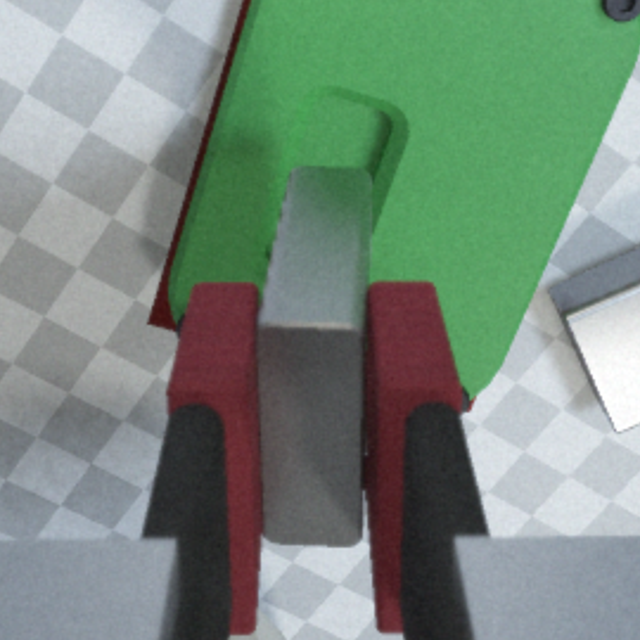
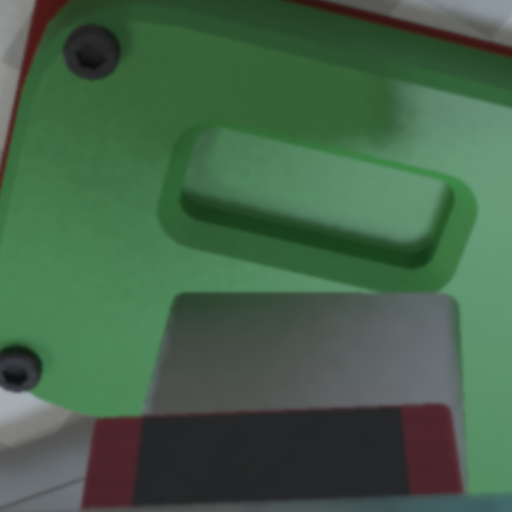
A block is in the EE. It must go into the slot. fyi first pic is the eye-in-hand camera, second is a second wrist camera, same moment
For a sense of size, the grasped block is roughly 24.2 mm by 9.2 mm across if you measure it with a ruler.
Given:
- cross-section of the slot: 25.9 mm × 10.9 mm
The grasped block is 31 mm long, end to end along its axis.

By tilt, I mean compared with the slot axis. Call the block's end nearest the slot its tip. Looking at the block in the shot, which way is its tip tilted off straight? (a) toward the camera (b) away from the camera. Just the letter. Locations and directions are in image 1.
a

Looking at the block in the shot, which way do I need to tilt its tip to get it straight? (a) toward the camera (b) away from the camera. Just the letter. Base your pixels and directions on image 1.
b

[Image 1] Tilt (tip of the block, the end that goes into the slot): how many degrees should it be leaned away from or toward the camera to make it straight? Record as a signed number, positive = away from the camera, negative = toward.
3°

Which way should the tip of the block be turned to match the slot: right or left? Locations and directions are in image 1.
Left

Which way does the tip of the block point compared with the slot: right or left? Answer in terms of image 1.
Right

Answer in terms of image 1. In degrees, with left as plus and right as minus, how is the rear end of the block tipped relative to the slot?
+4°

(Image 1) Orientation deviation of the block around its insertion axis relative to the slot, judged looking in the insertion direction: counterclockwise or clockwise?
counterclockwise

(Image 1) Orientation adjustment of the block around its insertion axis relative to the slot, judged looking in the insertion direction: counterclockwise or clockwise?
clockwise
